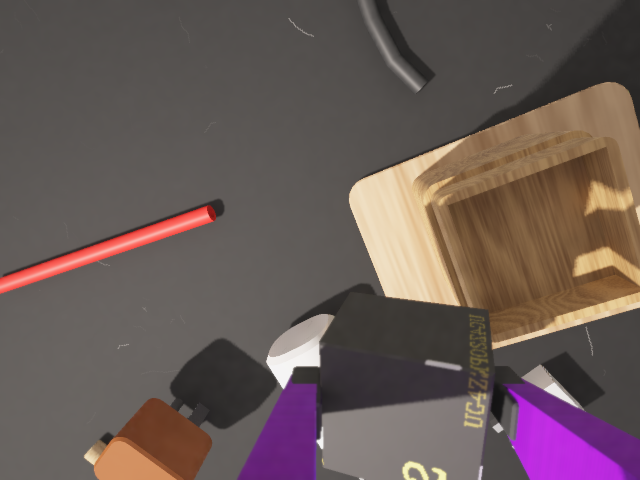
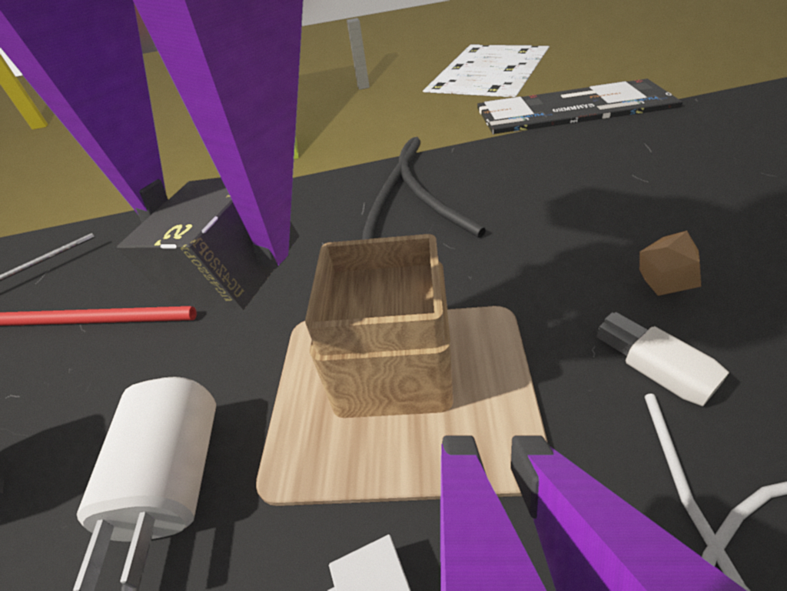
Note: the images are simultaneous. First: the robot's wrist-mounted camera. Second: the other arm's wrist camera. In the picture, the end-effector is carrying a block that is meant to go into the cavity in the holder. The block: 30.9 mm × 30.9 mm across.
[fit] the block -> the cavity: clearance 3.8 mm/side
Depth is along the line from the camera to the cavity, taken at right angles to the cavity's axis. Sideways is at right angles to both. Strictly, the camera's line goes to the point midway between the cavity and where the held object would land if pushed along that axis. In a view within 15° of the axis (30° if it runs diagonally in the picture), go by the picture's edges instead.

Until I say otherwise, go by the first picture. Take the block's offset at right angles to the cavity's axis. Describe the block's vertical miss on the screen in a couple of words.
Too far down
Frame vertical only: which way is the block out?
Toward the bottom
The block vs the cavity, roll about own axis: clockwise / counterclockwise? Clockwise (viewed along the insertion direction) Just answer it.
Clockwise
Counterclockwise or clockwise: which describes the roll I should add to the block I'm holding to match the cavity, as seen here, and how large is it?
Counterclockwise, 22.3°.
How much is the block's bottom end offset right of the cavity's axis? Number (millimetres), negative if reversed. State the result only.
-33.6
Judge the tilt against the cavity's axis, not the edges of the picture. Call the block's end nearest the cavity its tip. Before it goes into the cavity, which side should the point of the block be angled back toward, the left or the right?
It should be angled back toward the left.
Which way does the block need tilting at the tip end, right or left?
Left
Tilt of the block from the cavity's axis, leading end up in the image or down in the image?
Up
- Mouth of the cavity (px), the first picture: (545, 247)
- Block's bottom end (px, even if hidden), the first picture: (412, 356)
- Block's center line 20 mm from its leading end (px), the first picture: (400, 414)
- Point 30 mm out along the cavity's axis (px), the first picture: (615, 288)
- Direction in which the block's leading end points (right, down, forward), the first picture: [0.33, -0.30, 0.89]
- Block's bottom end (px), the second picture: (237, 270)
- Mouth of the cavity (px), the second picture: (375, 276)
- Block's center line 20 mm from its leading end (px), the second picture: (196, 219)
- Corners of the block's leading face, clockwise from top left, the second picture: (232, 239), (298, 237), (244, 309), (175, 303)
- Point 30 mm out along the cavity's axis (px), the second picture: (360, 201)
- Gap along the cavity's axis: 15.6 mm
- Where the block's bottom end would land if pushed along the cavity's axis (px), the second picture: (254, 305)
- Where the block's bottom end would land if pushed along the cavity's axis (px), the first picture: (407, 328)
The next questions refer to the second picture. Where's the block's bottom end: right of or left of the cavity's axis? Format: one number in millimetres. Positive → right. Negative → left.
-41.3
